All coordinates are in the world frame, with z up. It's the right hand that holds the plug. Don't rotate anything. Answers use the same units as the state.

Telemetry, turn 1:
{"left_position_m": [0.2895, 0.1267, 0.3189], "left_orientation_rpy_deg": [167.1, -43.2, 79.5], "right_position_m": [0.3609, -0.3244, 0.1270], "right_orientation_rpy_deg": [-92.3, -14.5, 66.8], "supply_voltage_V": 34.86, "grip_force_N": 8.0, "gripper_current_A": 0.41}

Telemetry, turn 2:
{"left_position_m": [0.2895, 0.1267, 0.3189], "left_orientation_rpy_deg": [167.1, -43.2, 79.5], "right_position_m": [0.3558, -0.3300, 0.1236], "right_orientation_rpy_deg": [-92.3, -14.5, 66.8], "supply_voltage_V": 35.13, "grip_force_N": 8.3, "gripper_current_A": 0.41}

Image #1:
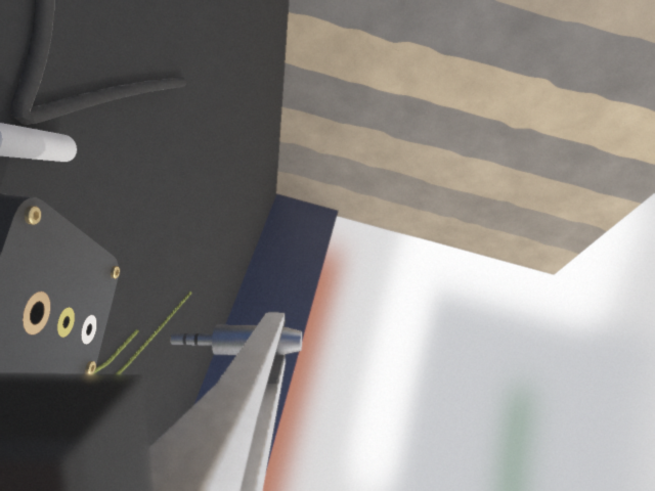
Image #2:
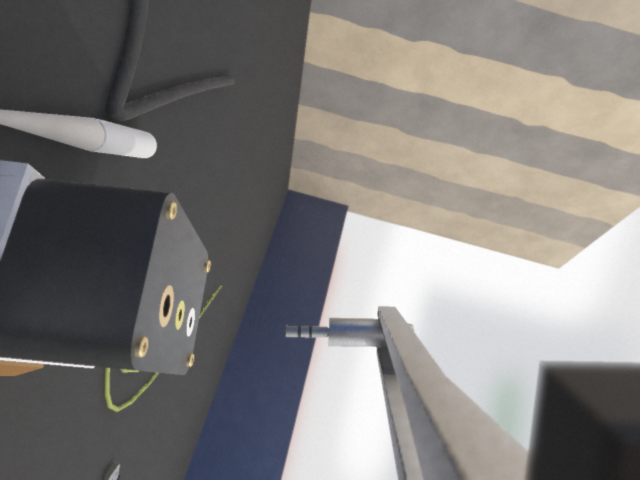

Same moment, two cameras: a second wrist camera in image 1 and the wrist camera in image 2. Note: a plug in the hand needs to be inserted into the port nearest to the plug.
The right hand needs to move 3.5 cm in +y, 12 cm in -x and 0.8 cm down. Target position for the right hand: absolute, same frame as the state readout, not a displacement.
[0.2358, -0.2950, 0.1156]
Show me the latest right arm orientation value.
[-92.3, -14.5, 66.8]
